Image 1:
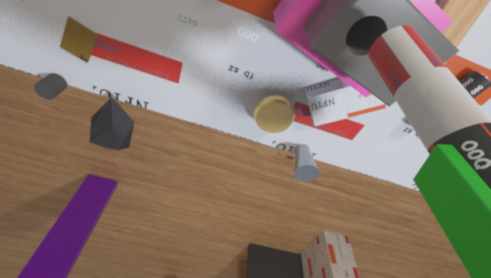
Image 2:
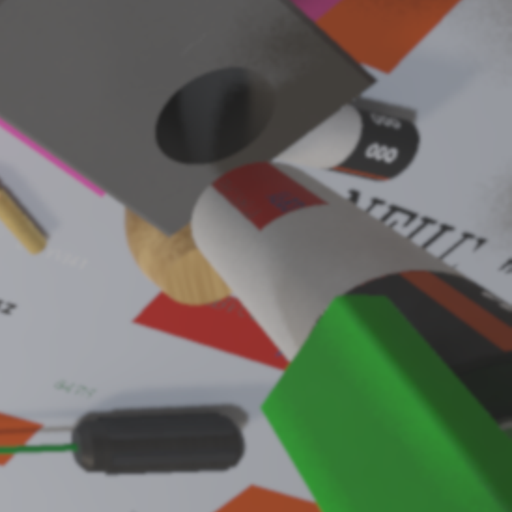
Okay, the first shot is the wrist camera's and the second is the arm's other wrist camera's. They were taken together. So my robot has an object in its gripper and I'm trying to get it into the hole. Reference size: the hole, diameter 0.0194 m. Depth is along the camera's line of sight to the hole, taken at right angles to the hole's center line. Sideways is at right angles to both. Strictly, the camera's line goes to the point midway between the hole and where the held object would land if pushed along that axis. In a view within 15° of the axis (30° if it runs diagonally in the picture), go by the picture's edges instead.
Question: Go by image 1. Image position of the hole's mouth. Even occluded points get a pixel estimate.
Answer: (366, 36)

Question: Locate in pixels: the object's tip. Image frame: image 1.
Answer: (390, 44)

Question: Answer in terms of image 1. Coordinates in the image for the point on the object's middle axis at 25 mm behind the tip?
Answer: (423, 89)

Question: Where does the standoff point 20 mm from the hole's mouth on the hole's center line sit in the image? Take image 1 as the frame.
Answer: (380, 52)

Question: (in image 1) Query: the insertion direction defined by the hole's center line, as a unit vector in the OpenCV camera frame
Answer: [0.05, -0.65, 0.76]

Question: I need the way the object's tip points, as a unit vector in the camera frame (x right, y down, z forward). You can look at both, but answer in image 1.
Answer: [-0.17, -0.84, 0.52]

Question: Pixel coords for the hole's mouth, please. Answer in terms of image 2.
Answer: (214, 118)

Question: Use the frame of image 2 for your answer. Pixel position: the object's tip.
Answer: (256, 217)

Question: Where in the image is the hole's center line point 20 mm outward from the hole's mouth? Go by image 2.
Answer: (266, 181)

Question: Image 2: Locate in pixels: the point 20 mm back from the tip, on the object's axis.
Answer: (306, 262)

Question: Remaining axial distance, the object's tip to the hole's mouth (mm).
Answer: 23.6 mm

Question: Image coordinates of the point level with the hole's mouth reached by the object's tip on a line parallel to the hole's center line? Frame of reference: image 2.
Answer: (196, 140)

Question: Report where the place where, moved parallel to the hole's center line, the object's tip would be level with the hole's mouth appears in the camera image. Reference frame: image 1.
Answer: (371, 27)

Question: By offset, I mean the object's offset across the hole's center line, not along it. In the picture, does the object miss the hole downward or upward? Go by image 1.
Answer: It misses upward in the picture.

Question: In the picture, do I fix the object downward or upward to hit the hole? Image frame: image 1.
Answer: Fix it downward in the picture.

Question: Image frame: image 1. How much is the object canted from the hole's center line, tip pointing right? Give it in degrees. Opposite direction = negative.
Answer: -12

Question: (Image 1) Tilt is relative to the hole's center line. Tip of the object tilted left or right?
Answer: Left

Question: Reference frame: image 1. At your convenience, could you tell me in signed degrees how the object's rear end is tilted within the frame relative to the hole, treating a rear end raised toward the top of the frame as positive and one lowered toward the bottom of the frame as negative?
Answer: -17°

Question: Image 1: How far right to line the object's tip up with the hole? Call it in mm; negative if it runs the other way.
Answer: -1.3

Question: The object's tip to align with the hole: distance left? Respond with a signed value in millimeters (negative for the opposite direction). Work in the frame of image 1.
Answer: +1.3
